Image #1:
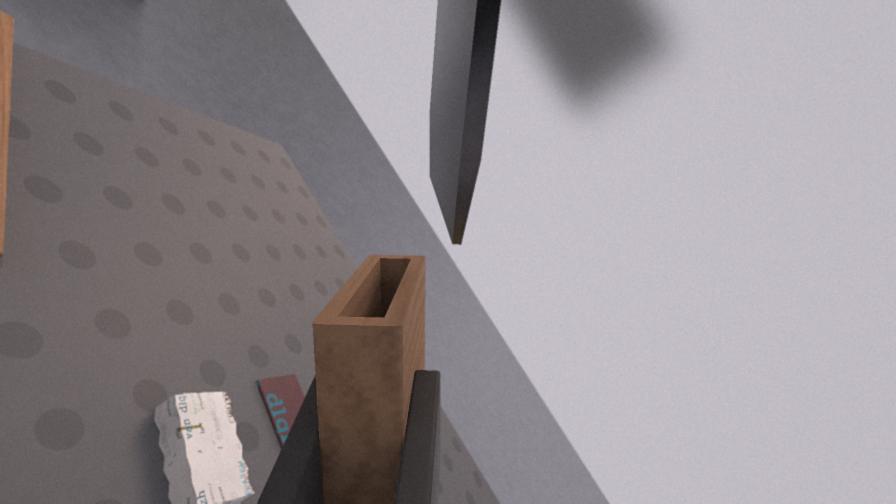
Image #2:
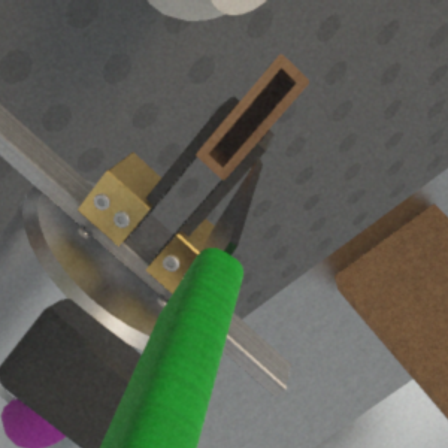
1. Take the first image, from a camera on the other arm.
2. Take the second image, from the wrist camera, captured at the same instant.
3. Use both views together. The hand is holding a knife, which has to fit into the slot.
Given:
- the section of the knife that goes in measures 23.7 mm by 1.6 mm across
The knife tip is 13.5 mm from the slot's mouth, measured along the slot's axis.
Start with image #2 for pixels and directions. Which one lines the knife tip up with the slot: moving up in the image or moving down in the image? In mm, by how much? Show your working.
Leading end at (237, 193), slot at (251, 119)
Gap along the axis ≈ 13.5 mm
Pushed straight in, it lands at (239, 186)
Its miss has a component of 67.4 px down in the image
Scale that way ≈ 3.96 px/mm
Offset = 67.4 / 3.96 = 17.0 mm
Answer: Up, 17.0 mm
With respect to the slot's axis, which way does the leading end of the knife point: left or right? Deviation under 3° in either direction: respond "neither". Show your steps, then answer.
Leading end at (237, 193)
50 mm back along its center line: (204, 282)
If it were straight, that would be at (225, 228)
The difference has a component of 19.0 px left
At about 5.31 px/mm, that's 19.0 / 5.31 = 3.6 mm
Its rear end leans asin(3.6 / 50) = 4° that way, so its leading end points right
Answer: Right
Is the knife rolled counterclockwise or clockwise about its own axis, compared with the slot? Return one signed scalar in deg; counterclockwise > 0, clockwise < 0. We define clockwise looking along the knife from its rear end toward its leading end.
10
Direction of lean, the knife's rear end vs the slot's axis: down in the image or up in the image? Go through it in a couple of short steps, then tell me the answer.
Leading end at (237, 193)
50 mm back along its center line: (204, 282)
If it were straight, that would be at (225, 228)
The difference has a component of 56.5 px down in the image
At about 5.27 px/mm, that's 56.5 / 5.27 = 10.7 mm
Its rear end leans asin(10.7 / 50) = 12° that way, so its leading end points up in the image
Answer: Down
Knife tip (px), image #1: (442, 204)
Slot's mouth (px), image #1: (381, 281)
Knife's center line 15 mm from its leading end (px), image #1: (456, 52)
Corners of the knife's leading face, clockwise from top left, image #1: (429, 176), (435, 176), (461, 244), (452, 244)
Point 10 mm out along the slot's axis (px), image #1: (380, 214)
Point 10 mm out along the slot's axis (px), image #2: (250, 120)
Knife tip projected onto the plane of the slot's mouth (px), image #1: (441, 321)
